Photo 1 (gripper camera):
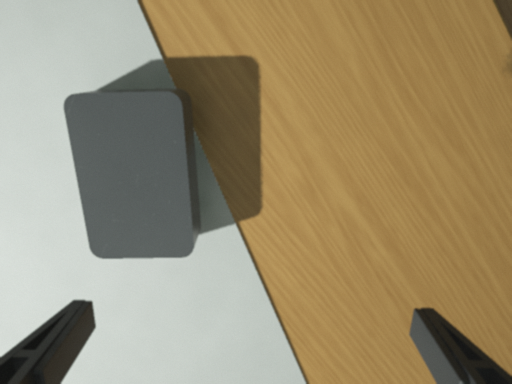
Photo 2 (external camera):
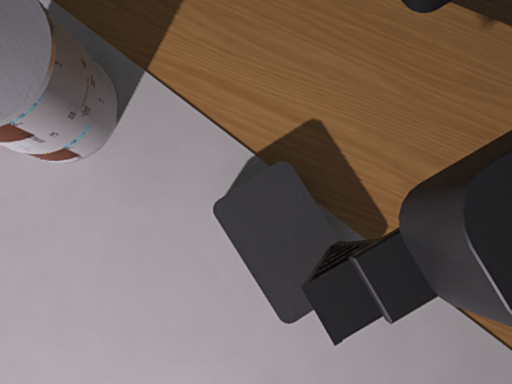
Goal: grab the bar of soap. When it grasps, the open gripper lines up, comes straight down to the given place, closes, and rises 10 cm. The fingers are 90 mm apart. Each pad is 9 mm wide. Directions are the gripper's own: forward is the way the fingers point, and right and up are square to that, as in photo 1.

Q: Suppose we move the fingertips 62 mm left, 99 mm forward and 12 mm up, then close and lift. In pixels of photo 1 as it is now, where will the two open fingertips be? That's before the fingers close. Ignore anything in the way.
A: (53, 173) and (223, 177)

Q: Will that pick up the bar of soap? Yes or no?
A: Yes
